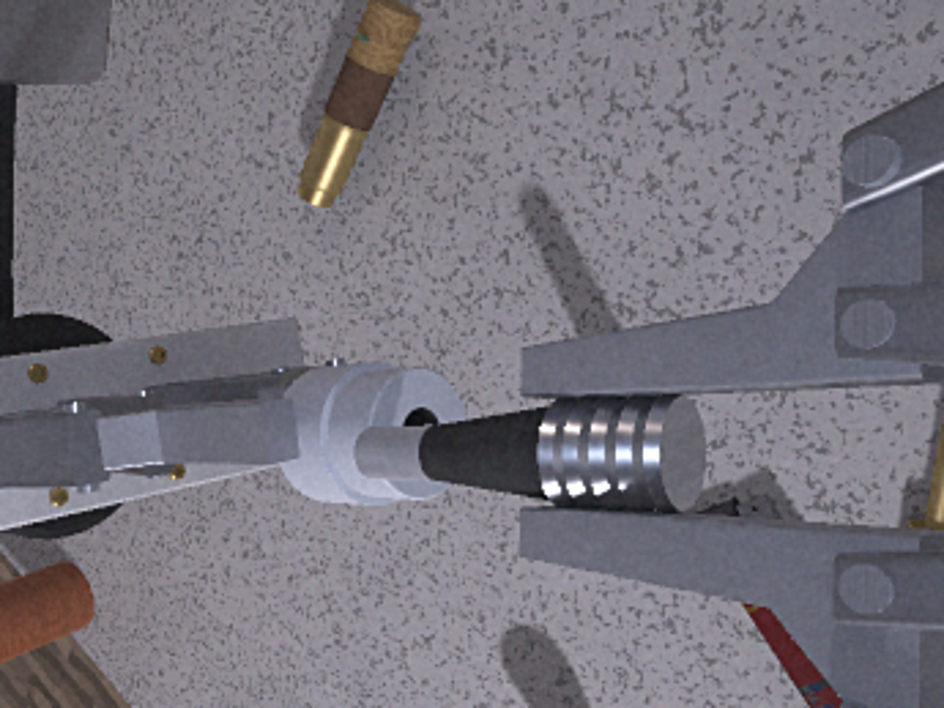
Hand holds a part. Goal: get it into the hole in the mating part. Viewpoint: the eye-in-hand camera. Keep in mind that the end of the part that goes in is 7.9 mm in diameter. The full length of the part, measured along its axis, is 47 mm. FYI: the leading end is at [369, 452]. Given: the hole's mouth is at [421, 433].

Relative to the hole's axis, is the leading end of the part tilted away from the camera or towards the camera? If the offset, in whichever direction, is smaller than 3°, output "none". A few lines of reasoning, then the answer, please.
If it were straight, the part would be seen about 40° from end-on
It's seen about 52° from end-on
Its tail end leans 52 - 40 = 12° away from the camera, so its leading end points towards the camera
=> towards

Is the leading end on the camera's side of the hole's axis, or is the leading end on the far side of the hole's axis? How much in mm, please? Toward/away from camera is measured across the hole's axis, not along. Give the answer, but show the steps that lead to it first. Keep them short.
Leading end at [369, 452], hole at [421, 433]
Gap along the axis ≈ 1.0 mm
Pushed straight in, it lands at [365, 452]
Its miss has a component of 55.8 px towards the camera
Scale that way ≈ 4.9 px/mm
Offset = 55.8 / 4.9 = 11.4 mm
=> camera's side, 11.4 mm

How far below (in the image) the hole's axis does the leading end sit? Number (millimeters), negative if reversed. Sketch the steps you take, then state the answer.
Leading end at [369, 452], hole at [421, 433]
Gap along the axis ≈ 1.0 mm
Pushed straight in, it lands at [365, 452]
Its miss has a component of 19.5 px down in the image
Scale that way ≈ 6.39 px/mm
Offset = 19.5 / 6.39 = 3.1 mm
=> 3.1

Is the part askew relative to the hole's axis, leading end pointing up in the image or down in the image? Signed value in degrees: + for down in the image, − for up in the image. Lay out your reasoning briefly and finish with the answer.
Leading end at [369, 452]
30 mm back along its center line: [551, 453]
If it were straight, that would be at [521, 455]
The difference has a component of 1.5 px up in the image
At about 7.73 px/mm, that's 1.5 / 7.73 = 0.2 mm
Its tail end leans asin(0.2 / 30) = 0° that way
=> 0

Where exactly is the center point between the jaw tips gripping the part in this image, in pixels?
[547, 452]

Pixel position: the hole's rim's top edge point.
[421, 407]

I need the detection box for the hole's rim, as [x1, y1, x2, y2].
[402, 407, 441, 459]

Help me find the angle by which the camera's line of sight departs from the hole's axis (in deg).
42°

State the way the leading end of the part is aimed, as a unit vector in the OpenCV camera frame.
[-0.69, 0.01, 0.72]

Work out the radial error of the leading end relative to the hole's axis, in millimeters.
11.8 mm
